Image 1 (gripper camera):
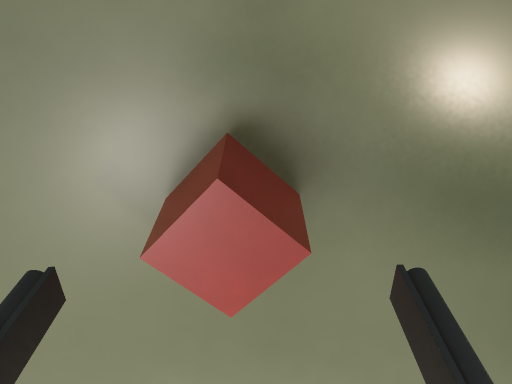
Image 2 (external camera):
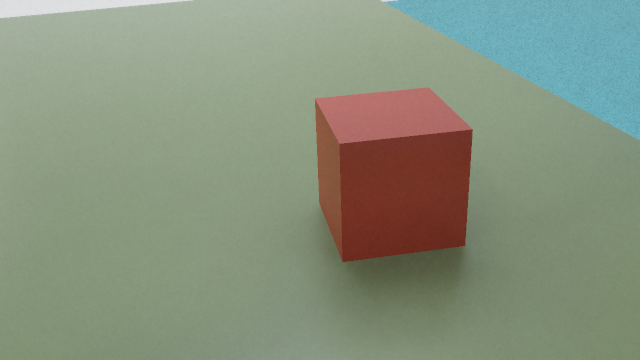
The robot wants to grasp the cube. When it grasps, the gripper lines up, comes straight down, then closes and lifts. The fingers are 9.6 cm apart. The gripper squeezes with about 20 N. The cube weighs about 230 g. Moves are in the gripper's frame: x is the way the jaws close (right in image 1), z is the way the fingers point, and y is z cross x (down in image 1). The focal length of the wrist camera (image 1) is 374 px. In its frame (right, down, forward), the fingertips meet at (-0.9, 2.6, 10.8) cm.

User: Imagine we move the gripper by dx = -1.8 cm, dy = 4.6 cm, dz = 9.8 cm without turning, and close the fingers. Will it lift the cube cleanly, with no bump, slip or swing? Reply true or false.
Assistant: false

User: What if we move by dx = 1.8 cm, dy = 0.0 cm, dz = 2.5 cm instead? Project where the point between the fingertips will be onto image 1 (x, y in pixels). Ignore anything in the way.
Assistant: (284, 232)

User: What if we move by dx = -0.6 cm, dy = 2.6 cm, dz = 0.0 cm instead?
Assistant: (210, 344)

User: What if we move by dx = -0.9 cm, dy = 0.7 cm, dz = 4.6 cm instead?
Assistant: (214, 217)
